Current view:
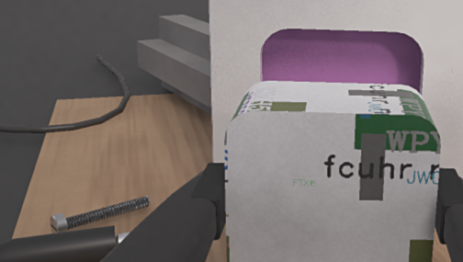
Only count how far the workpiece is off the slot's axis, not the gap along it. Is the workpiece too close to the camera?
No.
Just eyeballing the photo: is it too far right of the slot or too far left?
It's too far left.
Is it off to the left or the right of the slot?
left
